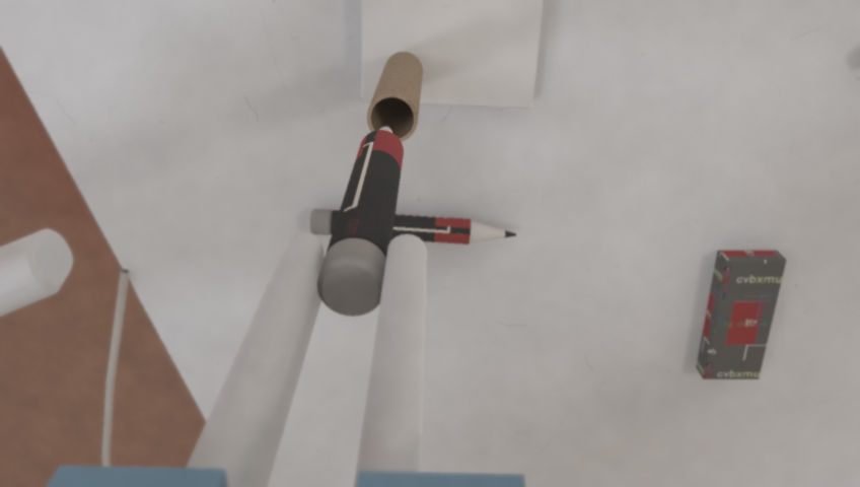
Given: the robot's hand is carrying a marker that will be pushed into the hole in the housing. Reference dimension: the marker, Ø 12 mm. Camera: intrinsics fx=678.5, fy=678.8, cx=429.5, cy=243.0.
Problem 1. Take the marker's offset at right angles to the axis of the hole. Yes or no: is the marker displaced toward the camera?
No
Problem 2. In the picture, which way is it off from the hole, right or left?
left
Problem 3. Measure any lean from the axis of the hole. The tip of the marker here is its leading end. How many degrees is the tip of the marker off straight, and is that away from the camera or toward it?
1.9°, toward the camera
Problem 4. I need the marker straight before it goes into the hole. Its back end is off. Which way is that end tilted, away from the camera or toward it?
Away from the camera.
